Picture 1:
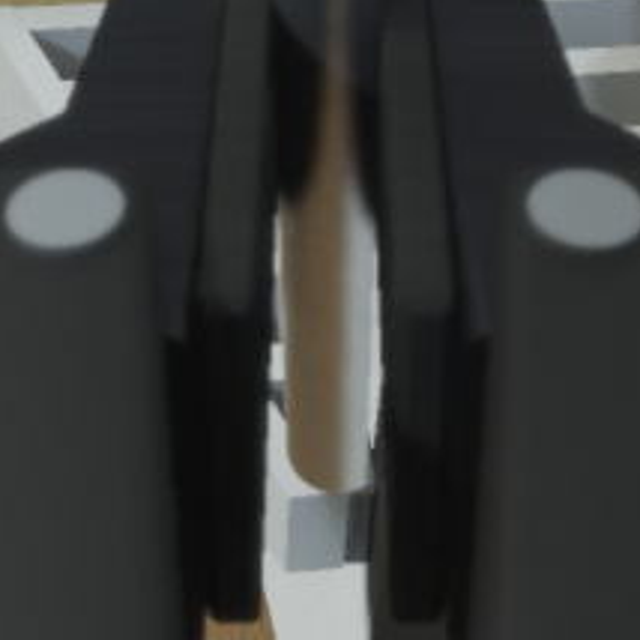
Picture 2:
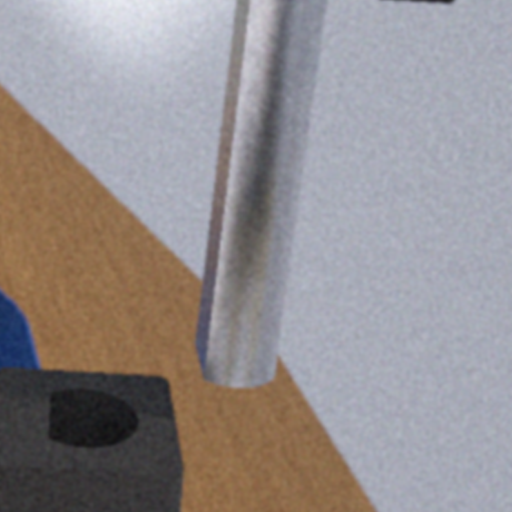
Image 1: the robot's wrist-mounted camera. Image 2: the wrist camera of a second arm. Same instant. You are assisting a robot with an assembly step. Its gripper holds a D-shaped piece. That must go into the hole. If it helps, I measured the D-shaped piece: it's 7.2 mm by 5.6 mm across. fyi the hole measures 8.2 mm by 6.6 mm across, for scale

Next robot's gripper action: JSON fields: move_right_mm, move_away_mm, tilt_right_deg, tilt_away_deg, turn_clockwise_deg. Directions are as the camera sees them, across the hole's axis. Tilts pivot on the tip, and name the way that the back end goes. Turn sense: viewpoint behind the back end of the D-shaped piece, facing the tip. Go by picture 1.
{"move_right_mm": 9.9, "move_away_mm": 5.4, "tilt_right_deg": 2, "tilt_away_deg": 1, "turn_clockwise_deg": 0}
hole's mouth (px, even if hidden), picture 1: (479, 420)
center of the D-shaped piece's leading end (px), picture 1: (336, 443)
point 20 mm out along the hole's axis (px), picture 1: (509, 266)
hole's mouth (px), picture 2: (83, 416)
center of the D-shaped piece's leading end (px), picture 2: (226, 363)
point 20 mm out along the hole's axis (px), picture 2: (95, 163)
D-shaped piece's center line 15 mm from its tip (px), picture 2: (250, 176)
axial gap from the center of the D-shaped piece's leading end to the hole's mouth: 0.3 cm
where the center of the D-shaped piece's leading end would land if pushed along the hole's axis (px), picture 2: (223, 400)
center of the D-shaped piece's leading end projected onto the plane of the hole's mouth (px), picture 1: (334, 465)

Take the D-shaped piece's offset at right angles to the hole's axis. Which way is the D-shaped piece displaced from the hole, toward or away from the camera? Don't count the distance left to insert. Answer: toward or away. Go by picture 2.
away

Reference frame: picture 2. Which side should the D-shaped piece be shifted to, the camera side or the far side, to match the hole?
The camera side, 5 mm.

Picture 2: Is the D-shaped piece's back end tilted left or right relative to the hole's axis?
right

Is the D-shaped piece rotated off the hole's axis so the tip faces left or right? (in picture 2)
left
